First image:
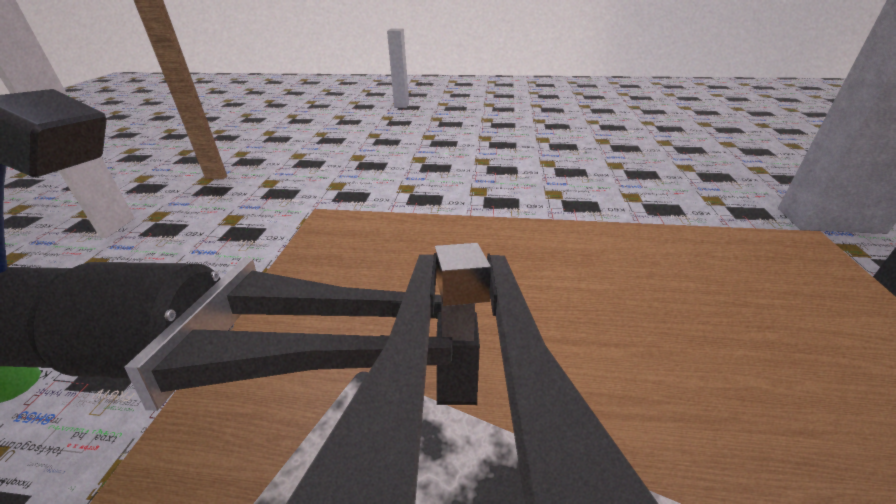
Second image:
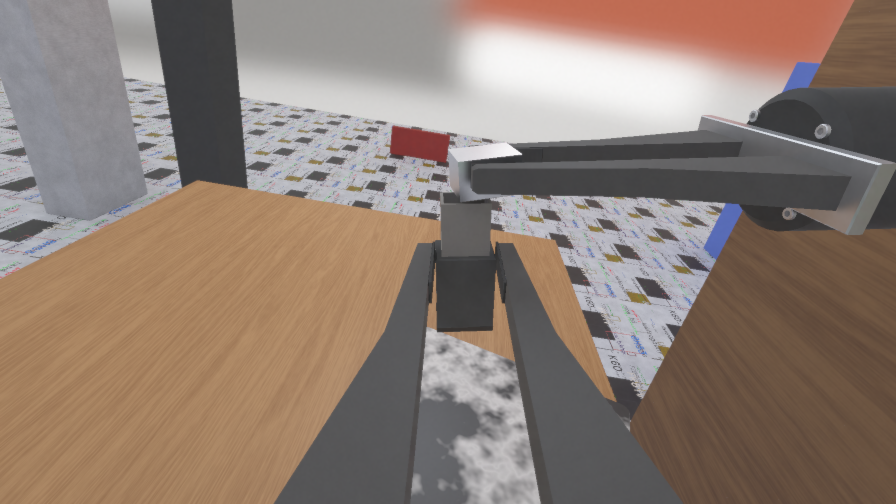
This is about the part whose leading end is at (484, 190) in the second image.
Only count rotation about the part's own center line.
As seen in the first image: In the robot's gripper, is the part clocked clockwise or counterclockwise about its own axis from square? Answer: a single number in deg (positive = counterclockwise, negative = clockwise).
8.9
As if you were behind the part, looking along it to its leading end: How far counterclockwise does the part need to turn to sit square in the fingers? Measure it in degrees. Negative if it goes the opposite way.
-8.9
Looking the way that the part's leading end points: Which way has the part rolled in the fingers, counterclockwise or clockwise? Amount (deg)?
8.9 deg counterclockwise
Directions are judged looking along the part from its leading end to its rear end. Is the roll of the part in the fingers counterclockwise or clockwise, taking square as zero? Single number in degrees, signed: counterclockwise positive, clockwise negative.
-8.9
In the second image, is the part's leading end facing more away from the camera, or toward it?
Away
